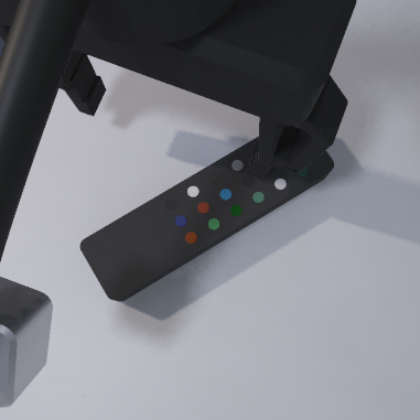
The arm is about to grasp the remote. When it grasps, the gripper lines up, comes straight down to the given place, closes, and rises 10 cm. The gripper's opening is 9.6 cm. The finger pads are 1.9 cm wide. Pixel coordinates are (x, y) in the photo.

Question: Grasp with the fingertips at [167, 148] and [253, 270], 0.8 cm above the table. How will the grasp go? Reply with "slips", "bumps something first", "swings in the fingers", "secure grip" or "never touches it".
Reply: secure grip
